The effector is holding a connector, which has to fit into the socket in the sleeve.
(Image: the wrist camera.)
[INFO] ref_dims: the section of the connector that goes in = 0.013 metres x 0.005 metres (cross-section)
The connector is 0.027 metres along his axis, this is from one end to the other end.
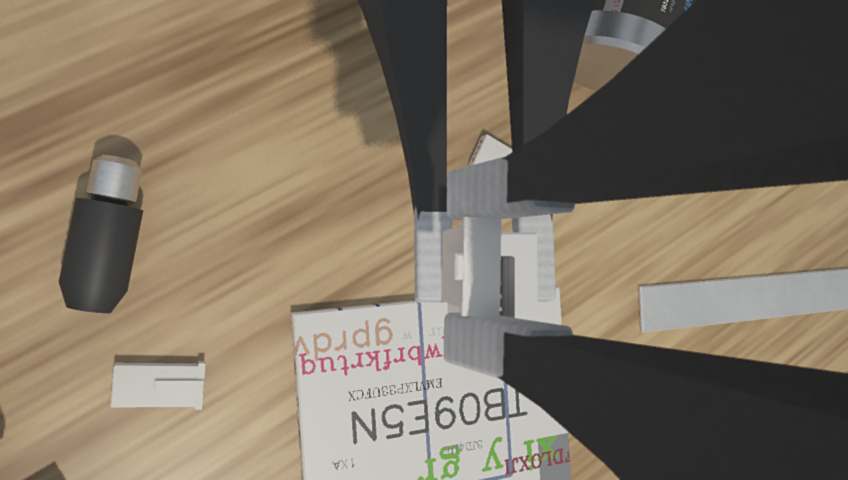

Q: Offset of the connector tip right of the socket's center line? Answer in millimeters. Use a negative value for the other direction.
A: -9.7
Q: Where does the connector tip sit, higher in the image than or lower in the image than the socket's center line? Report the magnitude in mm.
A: Higher, 4.7 mm
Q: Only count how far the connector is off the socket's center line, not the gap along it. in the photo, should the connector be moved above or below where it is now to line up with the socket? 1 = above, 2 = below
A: 2
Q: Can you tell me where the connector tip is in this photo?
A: [455, 266]
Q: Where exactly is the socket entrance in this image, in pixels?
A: [501, 290]
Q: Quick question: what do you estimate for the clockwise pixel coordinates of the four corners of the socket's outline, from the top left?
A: [487, 255], [514, 255], [515, 324], [487, 325]
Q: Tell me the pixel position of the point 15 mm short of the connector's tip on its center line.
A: [468, 266]
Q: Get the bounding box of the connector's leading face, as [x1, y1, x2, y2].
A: [440, 230, 469, 301]
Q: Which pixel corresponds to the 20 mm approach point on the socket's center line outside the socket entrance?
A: [527, 294]
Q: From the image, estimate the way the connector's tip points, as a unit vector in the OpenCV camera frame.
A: [-0.10, 0.03, 0.99]
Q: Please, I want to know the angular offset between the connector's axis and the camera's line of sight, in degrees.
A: 8°
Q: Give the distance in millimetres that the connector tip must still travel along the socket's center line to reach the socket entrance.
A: Unclear when looking along the axis: roughly 0 to 13 mm. A look from the side would help.
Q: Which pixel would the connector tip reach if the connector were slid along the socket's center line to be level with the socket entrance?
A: [451, 266]
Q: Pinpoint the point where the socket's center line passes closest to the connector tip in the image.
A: [506, 291]
